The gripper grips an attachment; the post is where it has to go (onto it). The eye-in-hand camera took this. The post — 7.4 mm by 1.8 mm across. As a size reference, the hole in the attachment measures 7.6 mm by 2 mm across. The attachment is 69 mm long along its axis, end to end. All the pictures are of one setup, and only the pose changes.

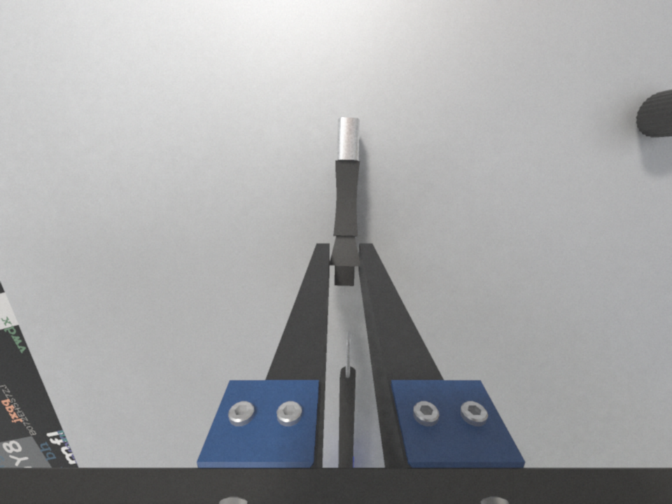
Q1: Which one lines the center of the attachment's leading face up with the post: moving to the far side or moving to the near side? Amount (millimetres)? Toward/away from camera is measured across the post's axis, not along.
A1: Near side, 0.2 mm
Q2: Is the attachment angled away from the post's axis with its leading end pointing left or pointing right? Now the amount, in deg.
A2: 0°
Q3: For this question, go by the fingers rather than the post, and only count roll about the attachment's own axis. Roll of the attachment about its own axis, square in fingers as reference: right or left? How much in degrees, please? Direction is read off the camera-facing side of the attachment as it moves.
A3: 0°
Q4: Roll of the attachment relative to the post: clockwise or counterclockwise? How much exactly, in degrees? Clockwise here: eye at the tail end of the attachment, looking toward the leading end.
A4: Counterclockwise, 5°
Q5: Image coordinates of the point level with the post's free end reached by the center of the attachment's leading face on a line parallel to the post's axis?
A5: (342, 334)
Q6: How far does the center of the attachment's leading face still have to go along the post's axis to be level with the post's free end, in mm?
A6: 24.6 mm

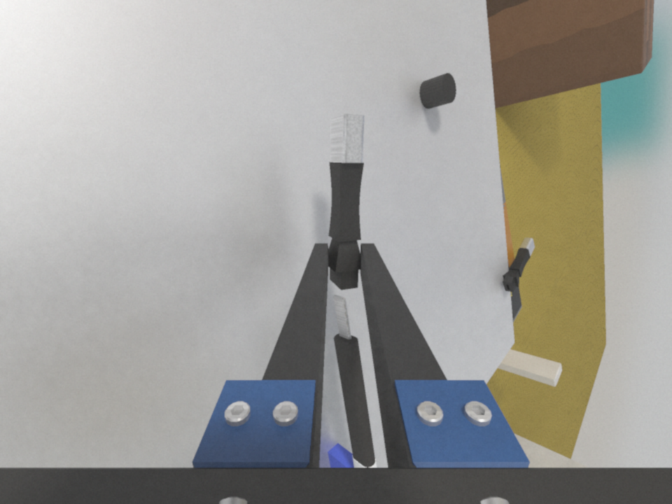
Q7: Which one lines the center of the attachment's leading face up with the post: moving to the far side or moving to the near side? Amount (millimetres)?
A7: Far side, 0.2 mm
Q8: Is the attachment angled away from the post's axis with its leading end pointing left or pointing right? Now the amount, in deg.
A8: Left, 9°
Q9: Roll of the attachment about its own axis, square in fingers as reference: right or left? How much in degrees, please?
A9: Right, 22°
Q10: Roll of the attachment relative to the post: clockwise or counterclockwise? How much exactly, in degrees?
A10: Clockwise, 21°
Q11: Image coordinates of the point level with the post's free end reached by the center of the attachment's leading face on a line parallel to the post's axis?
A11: (345, 295)
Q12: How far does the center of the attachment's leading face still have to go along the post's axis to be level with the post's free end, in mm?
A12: 5.7 mm

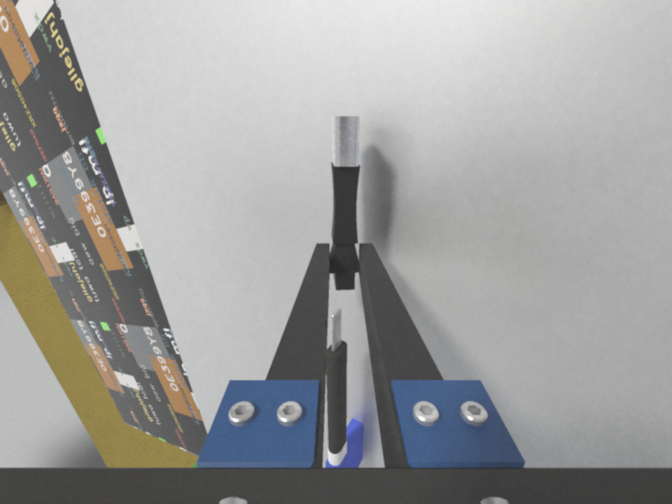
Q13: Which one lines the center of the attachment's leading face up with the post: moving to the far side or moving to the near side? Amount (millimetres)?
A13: Near side, 3.7 mm
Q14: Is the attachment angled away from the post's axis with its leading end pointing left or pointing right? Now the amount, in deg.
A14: 0°
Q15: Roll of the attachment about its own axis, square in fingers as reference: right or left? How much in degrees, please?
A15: Right, 4°
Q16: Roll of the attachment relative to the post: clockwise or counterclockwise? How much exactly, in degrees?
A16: Counterclockwise, 34°
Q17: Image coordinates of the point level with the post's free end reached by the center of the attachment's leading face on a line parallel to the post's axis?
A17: (343, 306)
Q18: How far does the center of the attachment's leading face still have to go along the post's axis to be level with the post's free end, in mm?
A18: 12.7 mm

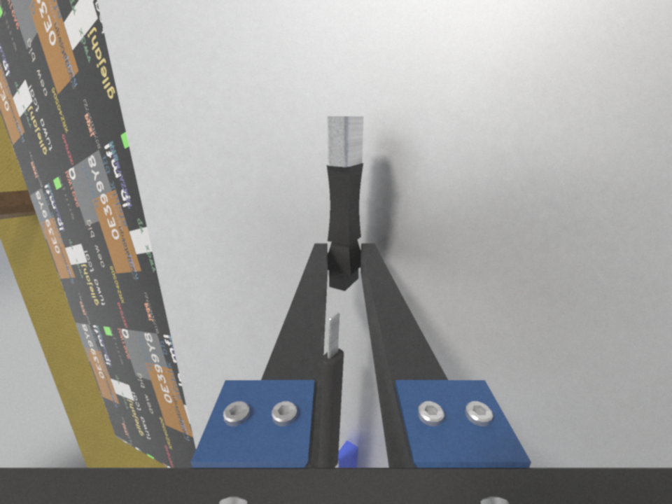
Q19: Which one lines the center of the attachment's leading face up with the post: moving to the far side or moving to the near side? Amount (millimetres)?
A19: Near side, 7.6 mm
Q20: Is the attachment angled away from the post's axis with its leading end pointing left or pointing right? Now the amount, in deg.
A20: Right, 2°
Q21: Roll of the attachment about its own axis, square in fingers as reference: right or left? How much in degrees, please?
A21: Left, 29°
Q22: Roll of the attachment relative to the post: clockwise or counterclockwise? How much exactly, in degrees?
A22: Counterclockwise, 5°
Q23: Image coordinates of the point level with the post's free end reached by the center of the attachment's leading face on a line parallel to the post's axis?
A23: (342, 307)
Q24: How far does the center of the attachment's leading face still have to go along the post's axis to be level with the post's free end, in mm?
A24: 12.3 mm

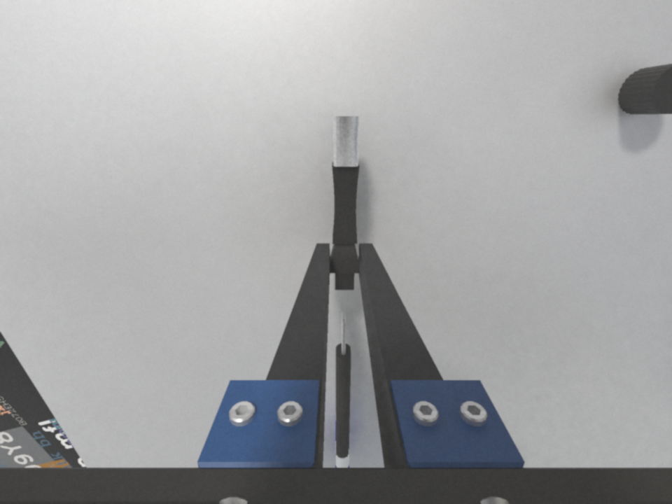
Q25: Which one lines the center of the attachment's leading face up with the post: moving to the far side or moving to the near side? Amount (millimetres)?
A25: 0.0 mm
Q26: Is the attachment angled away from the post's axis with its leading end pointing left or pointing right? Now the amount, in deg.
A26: 0°
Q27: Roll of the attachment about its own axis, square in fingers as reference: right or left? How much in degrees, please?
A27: 0°
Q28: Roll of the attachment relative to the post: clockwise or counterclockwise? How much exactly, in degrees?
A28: 0°
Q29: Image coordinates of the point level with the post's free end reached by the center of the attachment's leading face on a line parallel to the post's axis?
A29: (343, 315)
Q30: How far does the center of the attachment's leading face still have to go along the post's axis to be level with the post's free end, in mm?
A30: 17.1 mm
